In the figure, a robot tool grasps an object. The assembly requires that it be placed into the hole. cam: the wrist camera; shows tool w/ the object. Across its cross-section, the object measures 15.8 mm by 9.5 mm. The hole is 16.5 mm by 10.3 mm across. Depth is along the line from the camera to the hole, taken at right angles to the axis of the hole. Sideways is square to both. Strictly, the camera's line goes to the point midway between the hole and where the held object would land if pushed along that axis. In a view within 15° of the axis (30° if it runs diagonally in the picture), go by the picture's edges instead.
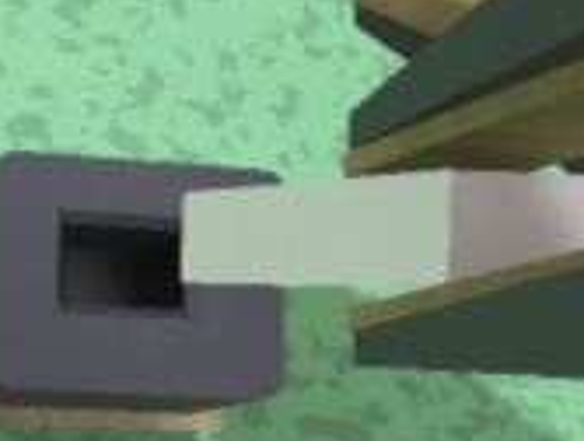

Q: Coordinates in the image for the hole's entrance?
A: x=130, y=265

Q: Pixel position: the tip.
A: x=248, y=239

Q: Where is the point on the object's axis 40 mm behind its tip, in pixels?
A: x=464, y=233

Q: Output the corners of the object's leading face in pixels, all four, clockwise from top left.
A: x=184, y=192, x=314, y=198, x=310, y=285, x=180, y=282

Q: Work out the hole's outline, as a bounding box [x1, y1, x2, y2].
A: [68, 220, 191, 309]

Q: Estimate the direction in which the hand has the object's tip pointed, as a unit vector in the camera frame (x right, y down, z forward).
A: [-0.29, -0.11, 0.95]

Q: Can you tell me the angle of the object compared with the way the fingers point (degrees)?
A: 9°

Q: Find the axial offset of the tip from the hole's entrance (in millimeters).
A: 33.5 mm

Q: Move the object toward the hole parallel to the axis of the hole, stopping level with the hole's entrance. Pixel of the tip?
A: x=131, y=285

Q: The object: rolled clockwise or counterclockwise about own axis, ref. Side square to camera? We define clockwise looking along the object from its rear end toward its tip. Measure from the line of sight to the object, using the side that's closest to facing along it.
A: clockwise
